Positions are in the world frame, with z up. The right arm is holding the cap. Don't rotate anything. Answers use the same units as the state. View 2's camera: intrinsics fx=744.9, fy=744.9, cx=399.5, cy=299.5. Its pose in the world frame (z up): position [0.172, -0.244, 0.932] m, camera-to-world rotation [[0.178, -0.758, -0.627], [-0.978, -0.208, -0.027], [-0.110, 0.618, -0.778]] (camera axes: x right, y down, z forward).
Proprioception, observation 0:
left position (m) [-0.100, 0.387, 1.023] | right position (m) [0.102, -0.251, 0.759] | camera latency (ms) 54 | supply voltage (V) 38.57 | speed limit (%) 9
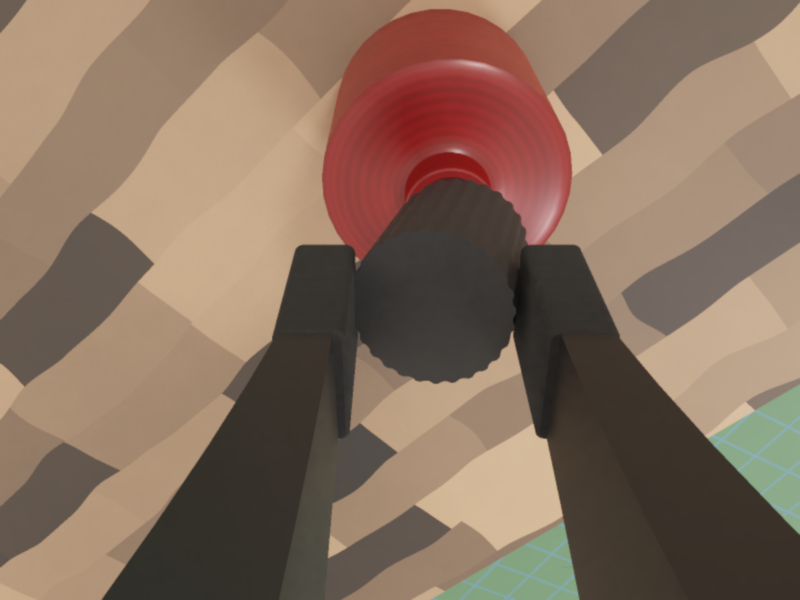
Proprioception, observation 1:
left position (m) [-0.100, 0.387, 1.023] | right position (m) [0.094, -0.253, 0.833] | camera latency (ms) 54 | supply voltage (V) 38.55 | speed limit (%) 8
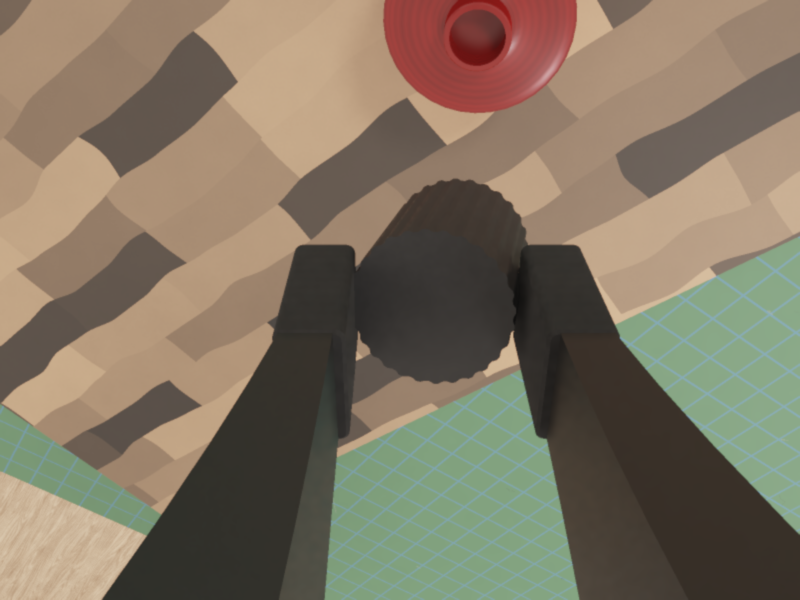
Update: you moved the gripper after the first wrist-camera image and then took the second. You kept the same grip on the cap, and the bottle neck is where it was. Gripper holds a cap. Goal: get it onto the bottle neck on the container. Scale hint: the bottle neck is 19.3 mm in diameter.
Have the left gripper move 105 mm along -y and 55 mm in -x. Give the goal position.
[-0.155, 0.282, 1.023]

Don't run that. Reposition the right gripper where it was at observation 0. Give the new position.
[0.102, -0.251, 0.759]
